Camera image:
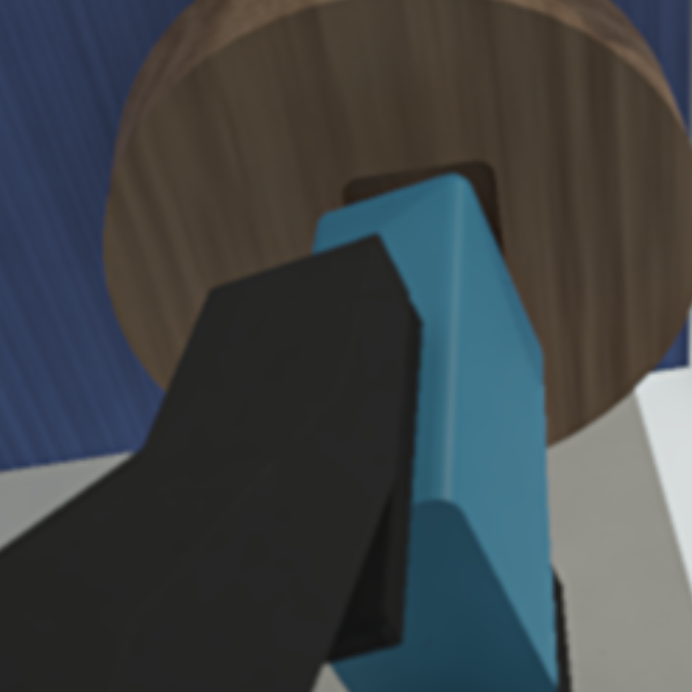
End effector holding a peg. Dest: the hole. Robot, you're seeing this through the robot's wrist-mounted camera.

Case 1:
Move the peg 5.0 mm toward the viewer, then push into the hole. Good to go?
No. That move goes the wrong way. Swing the peg's tail end 6° to the right and 4° away from the viewer, pivoting on its tip. Twist it 14° clockwise, as seen from its tail end. Shift the peg 5.0 mm away from the viewer. Then push it straight in.
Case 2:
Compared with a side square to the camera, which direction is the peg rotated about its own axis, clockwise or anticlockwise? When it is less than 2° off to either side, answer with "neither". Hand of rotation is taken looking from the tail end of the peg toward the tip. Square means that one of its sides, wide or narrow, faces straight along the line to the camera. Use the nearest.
Anticlockwise
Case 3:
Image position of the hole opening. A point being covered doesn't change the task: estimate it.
(431, 264)
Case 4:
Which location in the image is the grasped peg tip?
(433, 293)
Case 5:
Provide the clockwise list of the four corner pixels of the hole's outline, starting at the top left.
(338, 180), (493, 157), (514, 338), (376, 359)
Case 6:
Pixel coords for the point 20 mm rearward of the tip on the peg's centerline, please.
(425, 448)
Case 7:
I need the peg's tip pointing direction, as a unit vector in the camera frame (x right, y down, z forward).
[-0.02, -0.65, 0.76]
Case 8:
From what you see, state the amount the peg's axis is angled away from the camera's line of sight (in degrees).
35
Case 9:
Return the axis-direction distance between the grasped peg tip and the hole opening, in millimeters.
10.7
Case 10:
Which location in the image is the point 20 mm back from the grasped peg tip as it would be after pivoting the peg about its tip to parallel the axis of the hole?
(456, 458)
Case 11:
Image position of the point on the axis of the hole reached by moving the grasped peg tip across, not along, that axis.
(441, 337)
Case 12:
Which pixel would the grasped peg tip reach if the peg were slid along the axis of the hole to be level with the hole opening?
(424, 220)
